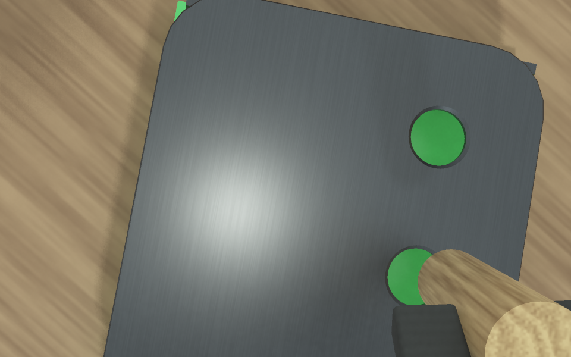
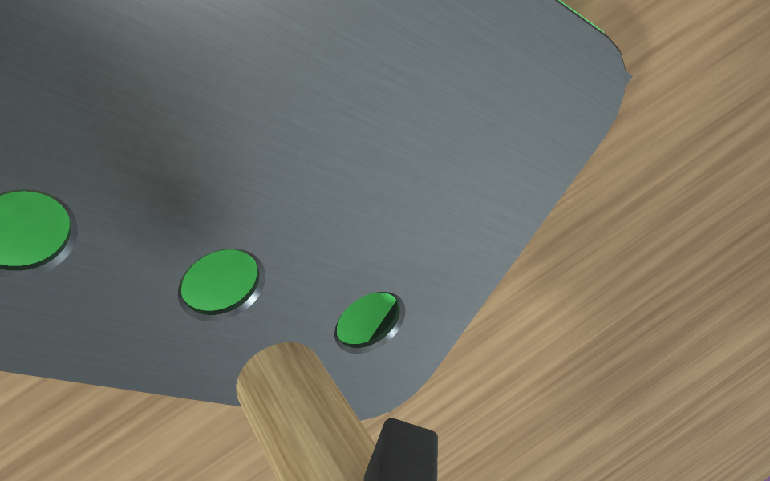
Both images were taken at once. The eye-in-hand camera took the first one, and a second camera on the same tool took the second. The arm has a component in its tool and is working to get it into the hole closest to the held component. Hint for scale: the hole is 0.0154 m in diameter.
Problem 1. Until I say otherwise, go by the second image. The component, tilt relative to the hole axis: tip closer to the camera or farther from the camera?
Farther
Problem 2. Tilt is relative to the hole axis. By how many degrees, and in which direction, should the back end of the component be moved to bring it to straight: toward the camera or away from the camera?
8°, away from the camera
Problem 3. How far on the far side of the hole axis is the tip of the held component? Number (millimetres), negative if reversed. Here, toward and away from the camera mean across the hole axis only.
1.3
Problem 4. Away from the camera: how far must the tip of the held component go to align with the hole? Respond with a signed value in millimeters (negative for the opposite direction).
-1.3
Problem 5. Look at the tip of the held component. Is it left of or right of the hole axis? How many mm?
Right, 1.1 mm
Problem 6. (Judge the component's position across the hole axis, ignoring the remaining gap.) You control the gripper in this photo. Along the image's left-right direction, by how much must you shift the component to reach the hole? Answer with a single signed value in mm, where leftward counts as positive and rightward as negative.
+1.1 mm
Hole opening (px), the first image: [416, 277]
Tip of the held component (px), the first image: [451, 282]
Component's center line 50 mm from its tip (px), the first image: [528, 346]
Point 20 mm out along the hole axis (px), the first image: [440, 286]
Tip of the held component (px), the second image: [279, 379]
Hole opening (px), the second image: [222, 285]
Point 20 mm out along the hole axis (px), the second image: [257, 353]
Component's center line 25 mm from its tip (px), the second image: [335, 477]
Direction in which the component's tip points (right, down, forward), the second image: [-0.43, -0.44, 0.79]
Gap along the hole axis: 26.6 mm
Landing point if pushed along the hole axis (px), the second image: [230, 287]
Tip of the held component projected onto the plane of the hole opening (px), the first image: [417, 271]
